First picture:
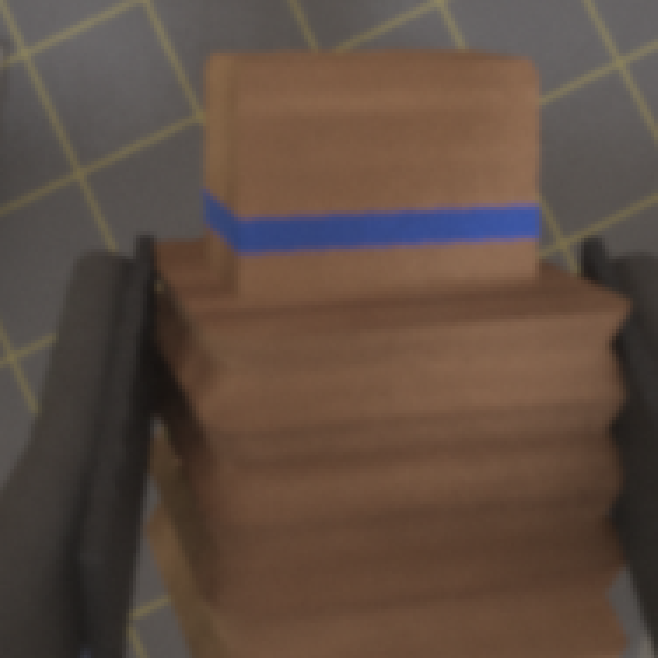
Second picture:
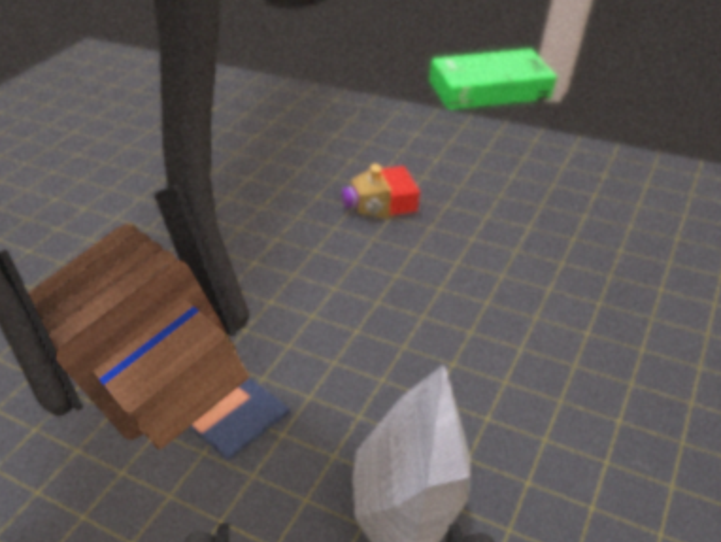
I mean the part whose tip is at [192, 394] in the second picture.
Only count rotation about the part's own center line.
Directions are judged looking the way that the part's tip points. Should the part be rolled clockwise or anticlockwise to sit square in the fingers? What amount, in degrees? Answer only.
Anticlockwise, 15 degrees
